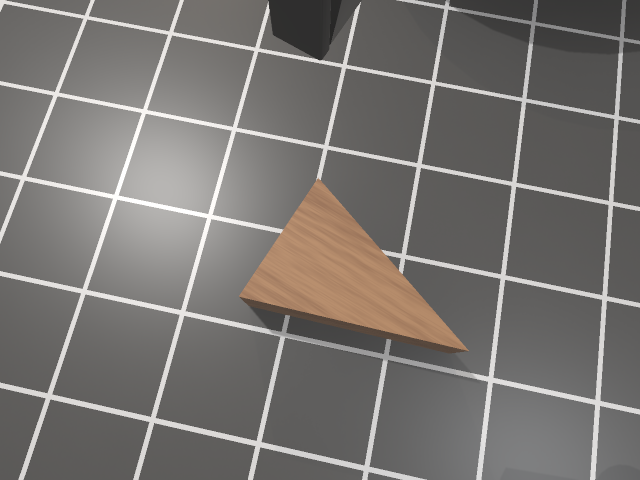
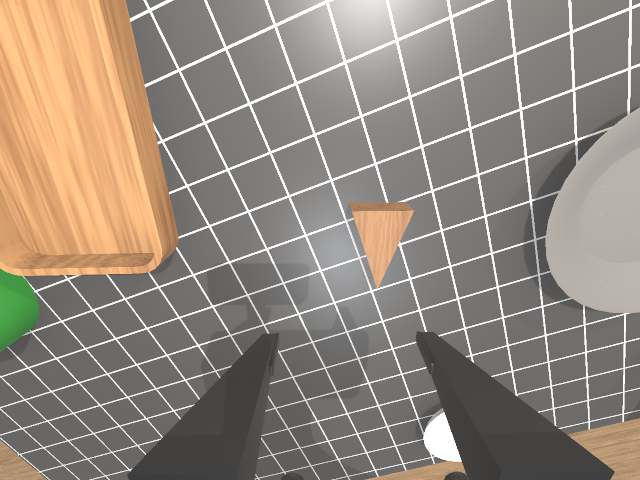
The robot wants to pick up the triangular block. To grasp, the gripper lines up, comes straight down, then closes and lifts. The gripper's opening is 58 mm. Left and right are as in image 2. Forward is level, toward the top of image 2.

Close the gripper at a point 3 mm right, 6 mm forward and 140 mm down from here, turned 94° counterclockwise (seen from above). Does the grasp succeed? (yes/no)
no
